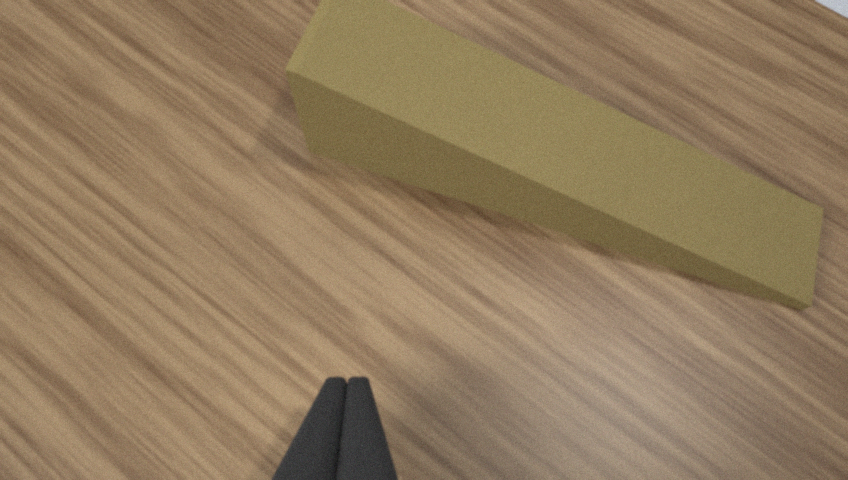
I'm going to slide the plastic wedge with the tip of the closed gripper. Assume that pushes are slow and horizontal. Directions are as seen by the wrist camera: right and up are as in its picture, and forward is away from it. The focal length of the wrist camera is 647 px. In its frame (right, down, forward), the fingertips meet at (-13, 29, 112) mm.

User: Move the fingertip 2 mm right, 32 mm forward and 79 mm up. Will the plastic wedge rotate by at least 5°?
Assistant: Yes.

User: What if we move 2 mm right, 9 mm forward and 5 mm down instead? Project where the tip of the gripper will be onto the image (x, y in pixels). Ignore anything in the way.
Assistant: (364, 426)

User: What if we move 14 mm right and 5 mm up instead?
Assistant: (428, 379)

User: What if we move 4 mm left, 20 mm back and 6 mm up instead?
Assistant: (305, 401)
